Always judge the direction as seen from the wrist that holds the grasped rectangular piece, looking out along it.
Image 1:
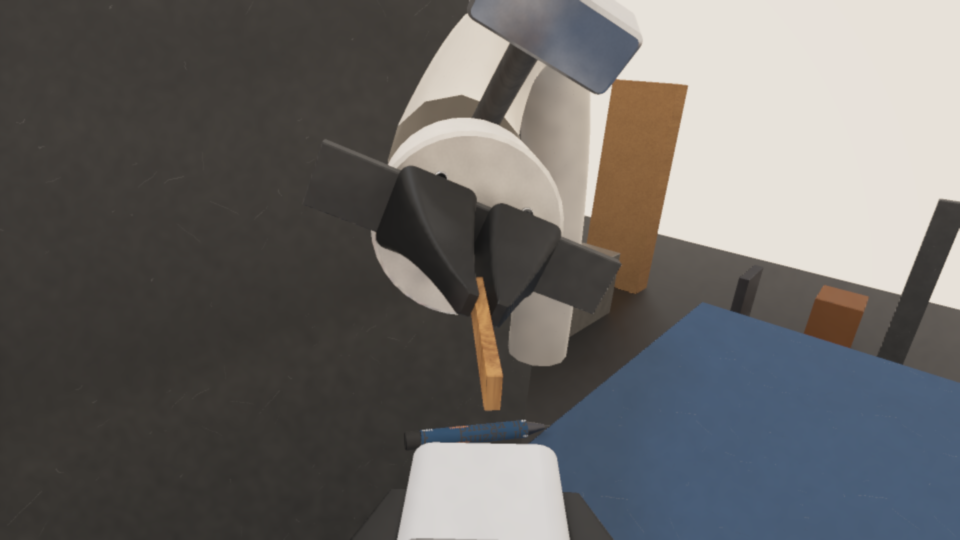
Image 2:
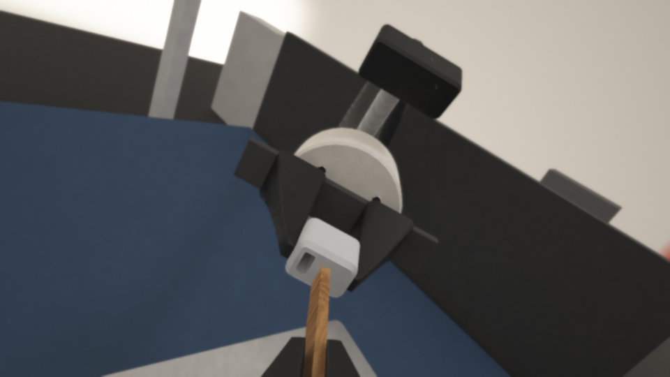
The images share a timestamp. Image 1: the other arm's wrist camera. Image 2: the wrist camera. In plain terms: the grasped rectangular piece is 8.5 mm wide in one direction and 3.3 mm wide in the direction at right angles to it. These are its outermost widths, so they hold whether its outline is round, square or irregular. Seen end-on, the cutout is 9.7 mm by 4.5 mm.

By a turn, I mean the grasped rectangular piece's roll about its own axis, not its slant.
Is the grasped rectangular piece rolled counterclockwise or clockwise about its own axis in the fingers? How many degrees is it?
Clockwise, 21 degrees
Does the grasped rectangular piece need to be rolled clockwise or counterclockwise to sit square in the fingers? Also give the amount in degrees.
Counterclockwise, 21 degrees
